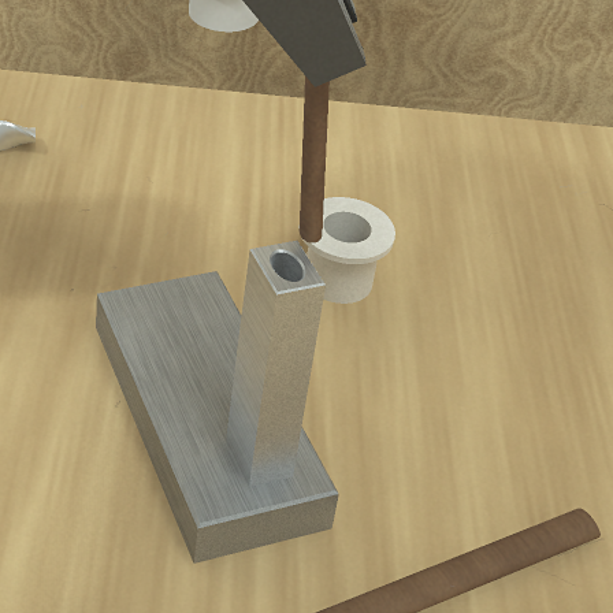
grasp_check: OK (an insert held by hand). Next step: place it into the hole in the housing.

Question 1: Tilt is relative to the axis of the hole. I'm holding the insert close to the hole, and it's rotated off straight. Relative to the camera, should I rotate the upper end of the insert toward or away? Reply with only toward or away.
toward

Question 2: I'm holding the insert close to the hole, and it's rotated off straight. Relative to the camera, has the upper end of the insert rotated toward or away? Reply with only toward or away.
away

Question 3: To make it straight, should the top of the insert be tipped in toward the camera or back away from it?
It should be tipped 6.8 degrees in toward the camera.

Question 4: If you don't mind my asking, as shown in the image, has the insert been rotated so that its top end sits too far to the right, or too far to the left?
Its top end sits 5.4° too far to the left.

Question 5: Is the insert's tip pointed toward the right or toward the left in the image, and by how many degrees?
Toward the right, 5.4°

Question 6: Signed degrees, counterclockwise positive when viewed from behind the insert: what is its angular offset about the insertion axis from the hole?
-19.9

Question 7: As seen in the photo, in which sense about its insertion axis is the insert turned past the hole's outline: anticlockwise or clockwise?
clockwise

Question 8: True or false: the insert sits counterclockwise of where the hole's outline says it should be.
False.

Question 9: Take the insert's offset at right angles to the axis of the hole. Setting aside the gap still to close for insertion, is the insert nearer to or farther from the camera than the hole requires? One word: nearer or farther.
farther

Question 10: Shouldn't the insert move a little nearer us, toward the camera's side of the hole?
Yes

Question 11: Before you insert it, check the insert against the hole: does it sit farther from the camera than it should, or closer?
Farther

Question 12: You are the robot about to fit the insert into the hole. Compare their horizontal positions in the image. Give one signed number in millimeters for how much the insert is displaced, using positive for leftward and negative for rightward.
-3.8 mm

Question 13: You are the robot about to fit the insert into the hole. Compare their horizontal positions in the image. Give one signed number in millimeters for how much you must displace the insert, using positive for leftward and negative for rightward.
+3.8 mm

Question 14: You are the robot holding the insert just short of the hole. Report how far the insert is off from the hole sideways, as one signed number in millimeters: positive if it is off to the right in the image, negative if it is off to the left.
+3.8 mm
